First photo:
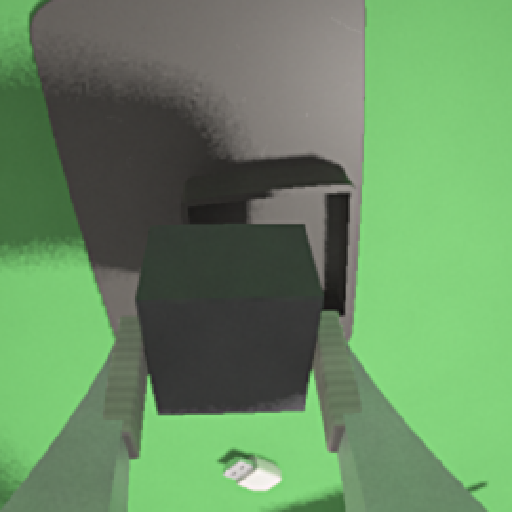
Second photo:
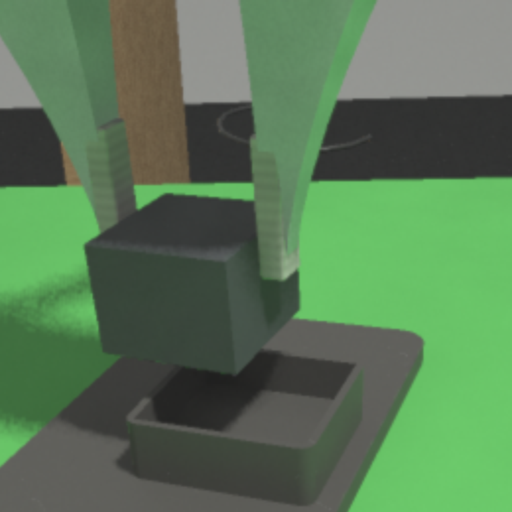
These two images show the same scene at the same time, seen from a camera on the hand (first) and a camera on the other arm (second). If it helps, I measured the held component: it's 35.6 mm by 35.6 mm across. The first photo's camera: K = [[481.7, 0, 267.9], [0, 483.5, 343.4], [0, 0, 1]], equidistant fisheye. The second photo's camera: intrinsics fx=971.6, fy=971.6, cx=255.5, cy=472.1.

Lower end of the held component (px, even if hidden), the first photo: (227, 283)
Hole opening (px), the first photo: (274, 266)
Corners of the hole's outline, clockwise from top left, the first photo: (187, 207), (350, 191), (345, 316), (209, 331)
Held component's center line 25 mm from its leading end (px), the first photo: (230, 356)
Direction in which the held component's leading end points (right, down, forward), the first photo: [-0.08, -0.71, 0.70]
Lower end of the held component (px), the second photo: (204, 332)
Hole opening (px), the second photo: (249, 390)
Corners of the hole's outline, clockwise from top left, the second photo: (203, 345), (356, 363), (305, 444), (133, 418)
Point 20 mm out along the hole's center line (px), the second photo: (245, 312)
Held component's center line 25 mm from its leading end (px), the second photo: (193, 233)
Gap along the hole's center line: 12 mm
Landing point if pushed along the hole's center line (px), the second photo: (207, 376)
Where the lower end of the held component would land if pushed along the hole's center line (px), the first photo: (226, 258)

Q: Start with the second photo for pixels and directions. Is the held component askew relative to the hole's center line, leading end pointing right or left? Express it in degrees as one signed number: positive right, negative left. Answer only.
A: 2

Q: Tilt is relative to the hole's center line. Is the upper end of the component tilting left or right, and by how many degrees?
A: Left, 2 degrees

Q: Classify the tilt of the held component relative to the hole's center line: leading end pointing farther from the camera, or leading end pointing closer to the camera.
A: Farther

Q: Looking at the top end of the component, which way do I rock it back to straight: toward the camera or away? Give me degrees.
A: Away from the camera, 2°

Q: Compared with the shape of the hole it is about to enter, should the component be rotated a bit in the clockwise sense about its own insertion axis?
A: No

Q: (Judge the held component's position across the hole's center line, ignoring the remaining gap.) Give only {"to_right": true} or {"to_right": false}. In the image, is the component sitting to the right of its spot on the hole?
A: {"to_right": false}

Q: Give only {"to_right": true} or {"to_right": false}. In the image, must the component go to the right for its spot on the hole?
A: {"to_right": true}

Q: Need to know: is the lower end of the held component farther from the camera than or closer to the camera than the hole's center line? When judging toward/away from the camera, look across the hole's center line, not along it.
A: Farther

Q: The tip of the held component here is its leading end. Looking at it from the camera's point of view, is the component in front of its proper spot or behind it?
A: behind

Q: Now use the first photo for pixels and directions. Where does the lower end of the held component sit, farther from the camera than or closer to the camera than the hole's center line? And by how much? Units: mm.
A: Closer, 5 mm
